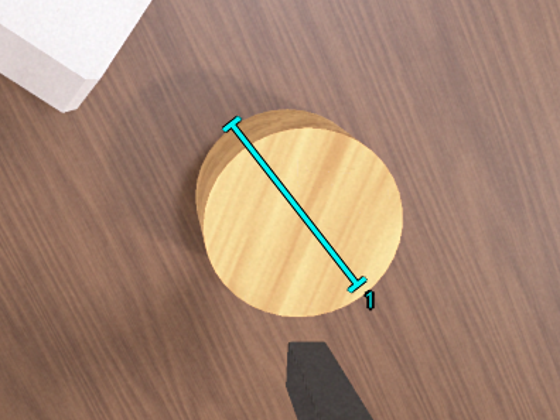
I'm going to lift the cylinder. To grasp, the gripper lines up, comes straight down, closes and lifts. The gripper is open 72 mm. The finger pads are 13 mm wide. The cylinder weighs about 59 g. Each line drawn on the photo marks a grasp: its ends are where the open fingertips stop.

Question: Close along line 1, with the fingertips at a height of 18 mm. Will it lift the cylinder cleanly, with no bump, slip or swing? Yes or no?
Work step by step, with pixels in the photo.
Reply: Open fingertips: [231, 124] and [357, 284]
Way in: clear.
The fingers overlap it by 13 mm from their tips.
Width at the pads: 62 mm
Once gripped, the pads press on it head-on.
Weight: about 59 g
Center of mass: [292, 209], 1 mm horizontally from the middle of where it's gripped
The pads can hold that.
Answer: Yes
